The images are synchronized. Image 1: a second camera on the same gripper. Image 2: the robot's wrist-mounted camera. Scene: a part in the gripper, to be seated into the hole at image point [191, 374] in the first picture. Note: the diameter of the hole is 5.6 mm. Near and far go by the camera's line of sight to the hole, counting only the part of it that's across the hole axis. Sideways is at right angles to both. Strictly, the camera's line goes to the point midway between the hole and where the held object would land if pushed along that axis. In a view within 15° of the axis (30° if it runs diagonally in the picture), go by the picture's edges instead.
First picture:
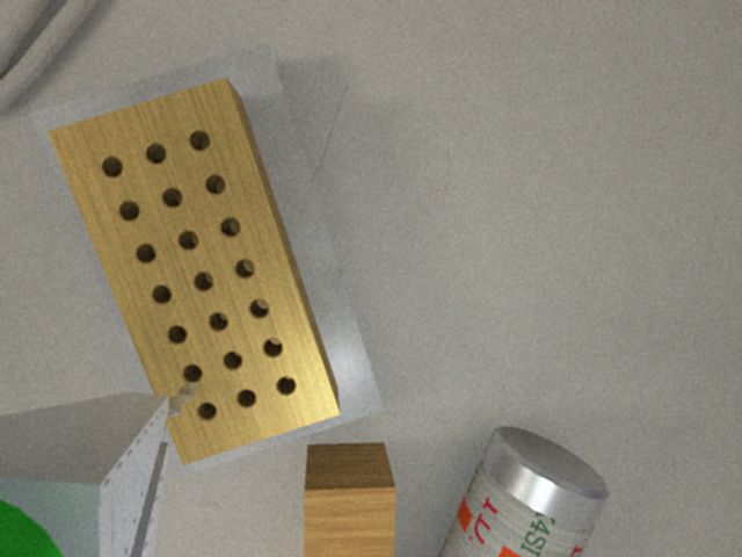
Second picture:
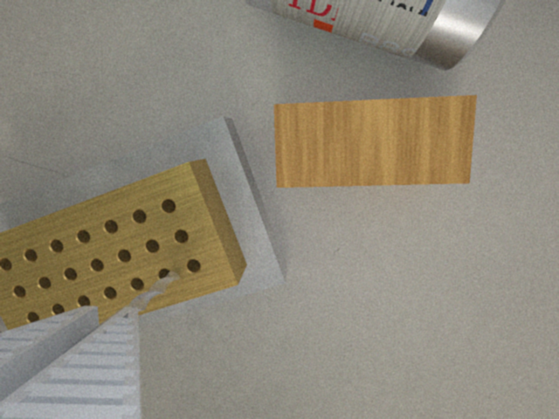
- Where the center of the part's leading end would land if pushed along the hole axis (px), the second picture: (175, 275)
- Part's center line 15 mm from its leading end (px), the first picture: (177, 403)
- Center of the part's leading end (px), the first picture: (193, 388)
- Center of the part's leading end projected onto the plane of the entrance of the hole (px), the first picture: (193, 388)
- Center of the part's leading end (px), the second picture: (174, 275)
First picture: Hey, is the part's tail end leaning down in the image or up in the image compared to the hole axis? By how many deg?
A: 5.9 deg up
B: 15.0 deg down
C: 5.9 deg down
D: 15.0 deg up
A
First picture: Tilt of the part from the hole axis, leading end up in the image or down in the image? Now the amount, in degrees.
5.9 deg down
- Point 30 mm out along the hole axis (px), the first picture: (155, 416)
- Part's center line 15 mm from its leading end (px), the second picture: (155, 291)
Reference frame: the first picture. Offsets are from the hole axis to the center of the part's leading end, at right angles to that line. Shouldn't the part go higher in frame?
Yes
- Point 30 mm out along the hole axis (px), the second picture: (127, 311)
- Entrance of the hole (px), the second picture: (164, 275)
